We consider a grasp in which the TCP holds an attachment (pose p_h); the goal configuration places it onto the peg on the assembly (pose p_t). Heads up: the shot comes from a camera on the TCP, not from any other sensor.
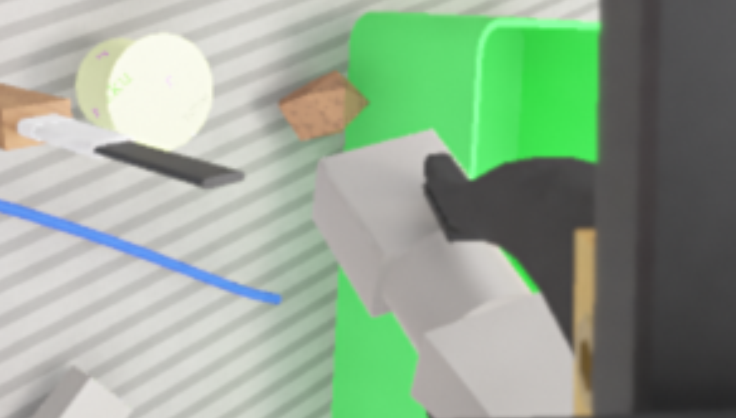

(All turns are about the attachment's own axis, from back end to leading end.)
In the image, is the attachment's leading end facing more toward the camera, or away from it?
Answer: Away
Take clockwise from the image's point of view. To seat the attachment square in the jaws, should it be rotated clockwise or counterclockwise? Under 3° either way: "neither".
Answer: Clockwise
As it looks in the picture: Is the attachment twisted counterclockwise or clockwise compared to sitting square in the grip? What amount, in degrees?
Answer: Counterclockwise, 10°
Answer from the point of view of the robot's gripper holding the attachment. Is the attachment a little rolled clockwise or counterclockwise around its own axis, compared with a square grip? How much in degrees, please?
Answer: Counterclockwise, 10°
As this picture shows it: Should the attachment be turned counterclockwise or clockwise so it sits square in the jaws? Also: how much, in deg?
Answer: Clockwise, 10°
